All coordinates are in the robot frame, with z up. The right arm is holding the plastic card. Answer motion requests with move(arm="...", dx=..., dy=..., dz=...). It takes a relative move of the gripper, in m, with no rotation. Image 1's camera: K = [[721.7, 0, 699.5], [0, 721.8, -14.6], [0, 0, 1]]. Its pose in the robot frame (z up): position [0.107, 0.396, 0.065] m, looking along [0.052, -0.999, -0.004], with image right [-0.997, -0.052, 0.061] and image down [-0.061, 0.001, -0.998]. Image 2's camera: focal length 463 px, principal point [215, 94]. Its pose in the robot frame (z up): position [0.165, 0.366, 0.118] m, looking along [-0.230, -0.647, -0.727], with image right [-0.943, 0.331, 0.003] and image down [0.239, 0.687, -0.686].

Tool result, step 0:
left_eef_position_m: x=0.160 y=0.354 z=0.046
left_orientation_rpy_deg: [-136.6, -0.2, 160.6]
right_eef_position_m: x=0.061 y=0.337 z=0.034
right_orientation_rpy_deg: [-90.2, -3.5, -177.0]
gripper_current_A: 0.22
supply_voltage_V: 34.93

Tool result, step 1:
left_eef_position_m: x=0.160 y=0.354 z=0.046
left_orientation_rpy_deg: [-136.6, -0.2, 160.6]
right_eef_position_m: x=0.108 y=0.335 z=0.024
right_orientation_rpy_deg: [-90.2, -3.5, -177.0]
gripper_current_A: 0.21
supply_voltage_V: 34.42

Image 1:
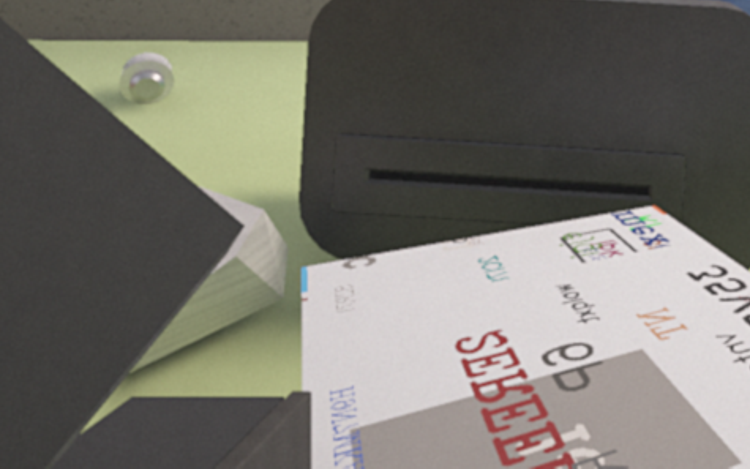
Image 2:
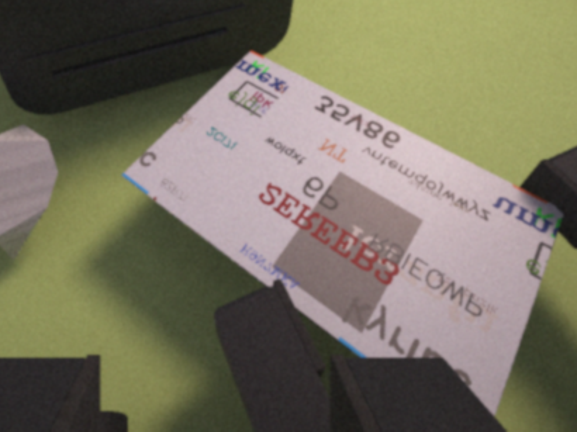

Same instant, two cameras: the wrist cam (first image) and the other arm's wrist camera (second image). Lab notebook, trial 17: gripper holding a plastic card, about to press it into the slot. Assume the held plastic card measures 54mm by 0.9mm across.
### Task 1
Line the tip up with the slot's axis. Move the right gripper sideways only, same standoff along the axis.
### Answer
move(arm="right", dx=0.006, dy=0.000, dz=0.000)

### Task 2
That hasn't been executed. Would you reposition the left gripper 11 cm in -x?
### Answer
move(arm="left", dx=-0.110, dy=0.000, dz=0.000)
